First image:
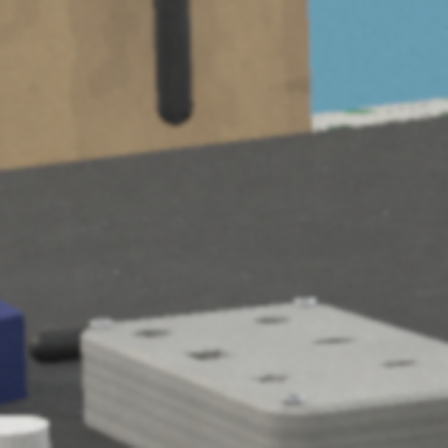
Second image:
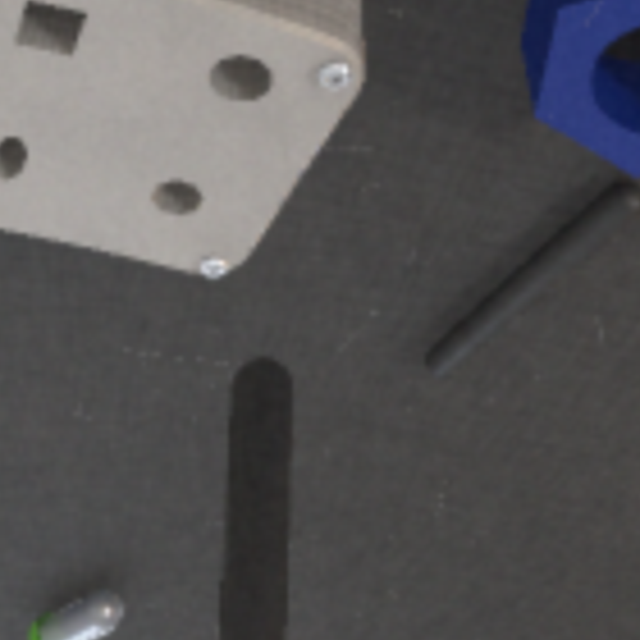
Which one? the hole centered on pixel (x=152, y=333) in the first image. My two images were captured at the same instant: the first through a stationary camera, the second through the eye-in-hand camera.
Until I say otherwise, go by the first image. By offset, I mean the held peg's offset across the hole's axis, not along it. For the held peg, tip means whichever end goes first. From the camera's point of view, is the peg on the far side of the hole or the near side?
The far side
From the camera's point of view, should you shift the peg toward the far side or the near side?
The near side
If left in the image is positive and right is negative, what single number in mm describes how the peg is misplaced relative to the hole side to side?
-6.7 mm
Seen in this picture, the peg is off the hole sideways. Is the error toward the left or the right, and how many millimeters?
Toward the right, 6.7 mm
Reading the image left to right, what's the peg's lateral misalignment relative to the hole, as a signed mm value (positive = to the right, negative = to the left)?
+6.7 mm
